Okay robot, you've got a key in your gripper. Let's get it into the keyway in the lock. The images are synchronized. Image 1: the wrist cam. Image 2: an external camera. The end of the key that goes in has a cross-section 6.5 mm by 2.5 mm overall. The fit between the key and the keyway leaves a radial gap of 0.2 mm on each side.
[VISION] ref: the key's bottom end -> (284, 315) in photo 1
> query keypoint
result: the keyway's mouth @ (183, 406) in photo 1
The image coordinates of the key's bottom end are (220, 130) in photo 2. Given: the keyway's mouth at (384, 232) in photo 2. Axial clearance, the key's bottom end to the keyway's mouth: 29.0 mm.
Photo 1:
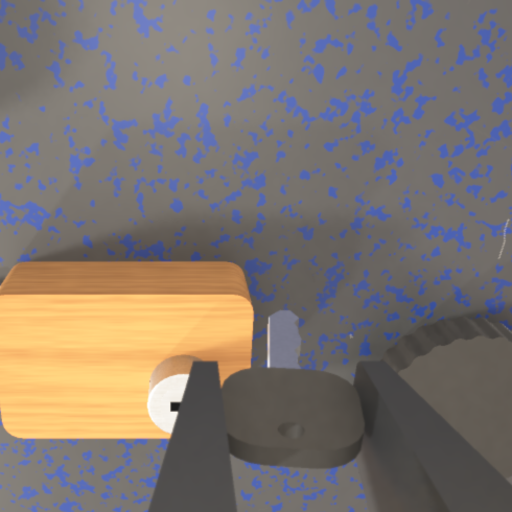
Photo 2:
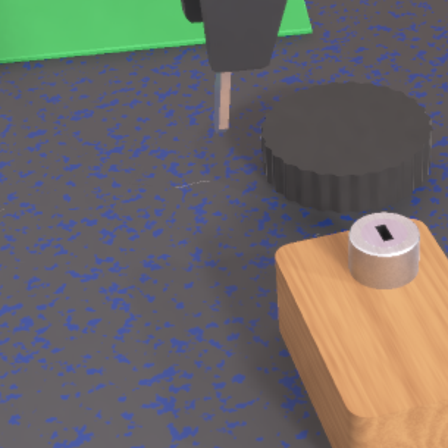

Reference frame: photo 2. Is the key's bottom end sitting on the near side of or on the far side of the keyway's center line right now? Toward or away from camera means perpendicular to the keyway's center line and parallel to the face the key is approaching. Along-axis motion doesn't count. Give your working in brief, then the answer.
Photo 2: tip at (220, 130), keyway at (384, 232)
Photo 1: tip at (284, 315), keyway at (183, 406)
Let g be the gap along the axis, d the offset away from photo 2's camera, and s the offset to the right in photo 2
s ≈ -42.1 mm
In photo 2 it looks 26.0 mm out along the axis: 0.79 g + 0.61 d + 0.05 s = 26.0
In photo 1 it looks 20.5 mm across the axis (right is positive): 0.96 d - 0.3 s = 20.5
Solving: g = 29.2 mm, d = 8.2 mm
Final answer: Far side

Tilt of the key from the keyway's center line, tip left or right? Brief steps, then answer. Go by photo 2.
Tip at (220, 130)
10 mm back along its center line: (221, 99)
If it were straight, that would be at (217, 97)
The difference has a component of 4.3 px right
At about 3.94 px/mm, that's 4.3 / 3.94 = 1.1 mm
Its rear end leans asin(1.1 / 10) = 6° that way, so its tip points left
Final answer: Left

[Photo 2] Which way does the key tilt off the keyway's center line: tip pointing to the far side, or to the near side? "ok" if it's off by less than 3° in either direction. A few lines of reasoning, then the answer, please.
If it were straight, the key would be seen about 57° from end-on
It's seen about 52° from end-on
Its rear end leans 57 - 52 = 5° to the near side, so its tip points to the far side
Final answer: Far side
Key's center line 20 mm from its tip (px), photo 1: (287, 368)
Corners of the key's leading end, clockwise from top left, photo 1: (280, 310), (290, 310), (289, 321), (279, 321)
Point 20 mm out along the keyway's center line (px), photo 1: (184, 449)
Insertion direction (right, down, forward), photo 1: [0.00, -0.47, 0.88]
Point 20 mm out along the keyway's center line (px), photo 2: (385, 171)
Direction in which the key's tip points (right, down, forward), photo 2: [-0.05, 0.71, 0.70]
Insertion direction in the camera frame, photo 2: [0.06, 0.77, 0.64]
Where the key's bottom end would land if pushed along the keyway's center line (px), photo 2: (227, 219)
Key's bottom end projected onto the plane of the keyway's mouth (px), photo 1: (267, 268)
